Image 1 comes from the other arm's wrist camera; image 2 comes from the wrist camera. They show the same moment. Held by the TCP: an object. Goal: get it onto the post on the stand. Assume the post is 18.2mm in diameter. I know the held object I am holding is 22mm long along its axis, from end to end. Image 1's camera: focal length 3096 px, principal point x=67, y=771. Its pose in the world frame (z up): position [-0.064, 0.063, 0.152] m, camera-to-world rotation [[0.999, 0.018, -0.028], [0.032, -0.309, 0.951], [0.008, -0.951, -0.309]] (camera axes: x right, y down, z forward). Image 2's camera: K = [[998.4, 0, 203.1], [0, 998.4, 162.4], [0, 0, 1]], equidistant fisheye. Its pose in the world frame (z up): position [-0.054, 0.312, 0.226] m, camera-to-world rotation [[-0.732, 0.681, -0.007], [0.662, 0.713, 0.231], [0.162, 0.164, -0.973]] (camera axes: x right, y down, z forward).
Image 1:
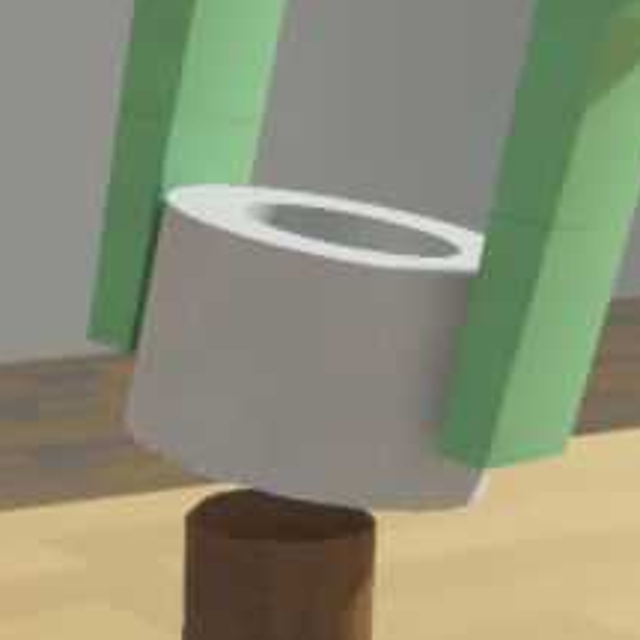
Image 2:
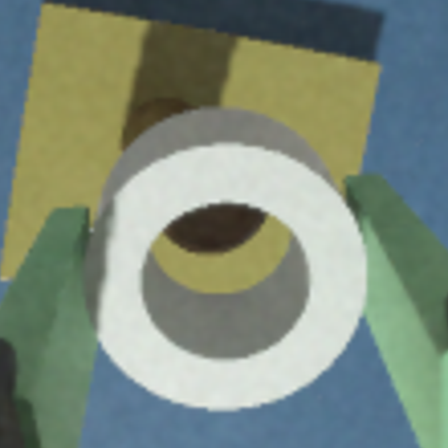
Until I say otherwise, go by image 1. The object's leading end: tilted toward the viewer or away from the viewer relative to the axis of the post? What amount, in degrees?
Away, 1°
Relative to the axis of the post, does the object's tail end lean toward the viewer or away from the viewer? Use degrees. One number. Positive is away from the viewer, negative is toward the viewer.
-1
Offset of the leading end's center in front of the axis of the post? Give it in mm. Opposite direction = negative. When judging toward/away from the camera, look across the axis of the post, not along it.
-3
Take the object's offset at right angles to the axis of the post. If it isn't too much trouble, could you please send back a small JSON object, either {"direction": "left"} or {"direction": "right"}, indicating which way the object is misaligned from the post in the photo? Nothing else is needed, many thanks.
{"direction": "right"}
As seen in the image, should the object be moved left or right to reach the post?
Left
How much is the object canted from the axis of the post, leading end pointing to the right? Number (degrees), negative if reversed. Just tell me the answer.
-10
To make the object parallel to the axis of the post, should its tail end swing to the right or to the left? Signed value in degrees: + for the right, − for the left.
-10
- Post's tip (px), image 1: x=281, y=505
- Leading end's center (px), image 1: x=304, y=456
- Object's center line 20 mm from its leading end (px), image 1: x=347, y=250
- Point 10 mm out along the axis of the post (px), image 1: x=284, y=401
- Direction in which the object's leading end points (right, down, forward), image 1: [-0.17, 0.93, 0.34]
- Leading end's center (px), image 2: x=219, y=226
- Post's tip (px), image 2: x=213, y=197
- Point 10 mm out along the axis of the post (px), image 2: x=225, y=211
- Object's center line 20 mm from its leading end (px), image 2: x=225, y=278
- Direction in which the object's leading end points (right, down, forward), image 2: [-0.02, -0.25, 0.97]
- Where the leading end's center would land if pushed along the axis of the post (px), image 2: x=214, y=220
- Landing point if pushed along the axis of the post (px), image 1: x=302, y=499
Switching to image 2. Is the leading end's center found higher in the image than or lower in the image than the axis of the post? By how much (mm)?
Lower, 3 mm
